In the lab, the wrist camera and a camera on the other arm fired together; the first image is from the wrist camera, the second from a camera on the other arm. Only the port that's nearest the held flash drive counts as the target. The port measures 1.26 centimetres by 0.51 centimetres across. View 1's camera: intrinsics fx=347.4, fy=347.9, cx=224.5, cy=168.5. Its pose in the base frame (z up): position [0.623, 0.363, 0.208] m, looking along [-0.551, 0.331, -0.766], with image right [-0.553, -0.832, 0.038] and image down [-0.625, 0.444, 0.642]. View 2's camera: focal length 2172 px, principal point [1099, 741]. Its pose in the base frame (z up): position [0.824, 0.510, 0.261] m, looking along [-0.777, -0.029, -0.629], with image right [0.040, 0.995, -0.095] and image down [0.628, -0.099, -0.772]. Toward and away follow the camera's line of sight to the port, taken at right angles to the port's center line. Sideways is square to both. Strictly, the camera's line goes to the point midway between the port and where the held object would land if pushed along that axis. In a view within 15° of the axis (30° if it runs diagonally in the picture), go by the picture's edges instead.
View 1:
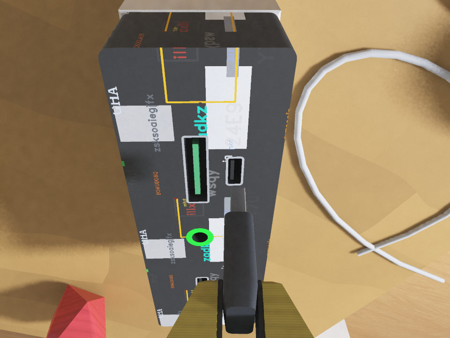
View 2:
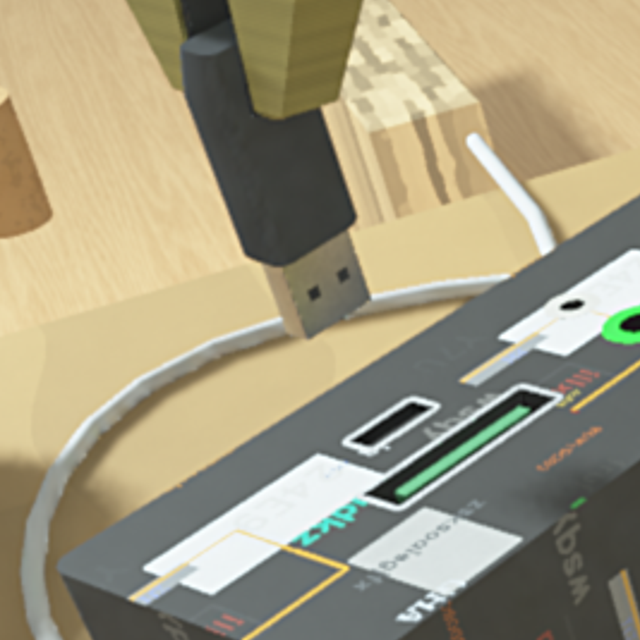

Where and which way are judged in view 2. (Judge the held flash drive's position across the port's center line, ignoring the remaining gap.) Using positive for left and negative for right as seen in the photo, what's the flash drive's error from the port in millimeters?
+3.0 mm

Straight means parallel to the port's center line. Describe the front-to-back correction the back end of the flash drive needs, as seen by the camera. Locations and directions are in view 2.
Leaning away from the camera

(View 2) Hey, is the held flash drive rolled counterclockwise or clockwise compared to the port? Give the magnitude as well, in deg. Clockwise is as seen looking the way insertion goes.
0.0°

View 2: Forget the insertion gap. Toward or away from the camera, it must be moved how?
Away from the camera

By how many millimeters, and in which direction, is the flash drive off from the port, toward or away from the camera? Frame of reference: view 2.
2.6 mm toward the camera
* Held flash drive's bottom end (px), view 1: [237, 200]
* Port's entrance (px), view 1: [234, 171]
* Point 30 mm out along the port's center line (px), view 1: [240, 233]
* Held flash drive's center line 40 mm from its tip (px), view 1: [240, 317]
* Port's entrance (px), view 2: [391, 424]
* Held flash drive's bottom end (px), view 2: [330, 317]
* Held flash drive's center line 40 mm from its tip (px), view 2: [231, 39]
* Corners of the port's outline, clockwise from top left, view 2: [347, 441], [411, 400], [435, 407], [371, 449]
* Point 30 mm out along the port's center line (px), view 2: [325, 233]
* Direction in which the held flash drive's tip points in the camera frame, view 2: [0.07, 0.74, 0.67]
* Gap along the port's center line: 19.4 mm
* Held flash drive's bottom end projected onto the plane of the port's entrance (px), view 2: [373, 438]
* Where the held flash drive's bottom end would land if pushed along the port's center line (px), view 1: [233, 163]

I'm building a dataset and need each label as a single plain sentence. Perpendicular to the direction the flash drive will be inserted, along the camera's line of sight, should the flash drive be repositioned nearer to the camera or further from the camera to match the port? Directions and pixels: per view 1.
It should be repositioned further from the camera.

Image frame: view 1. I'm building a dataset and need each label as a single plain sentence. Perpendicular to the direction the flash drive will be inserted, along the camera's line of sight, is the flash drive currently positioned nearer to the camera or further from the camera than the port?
It is positioned nearer to the camera.

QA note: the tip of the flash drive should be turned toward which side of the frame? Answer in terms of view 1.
Left

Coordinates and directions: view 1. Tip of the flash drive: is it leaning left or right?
Right.
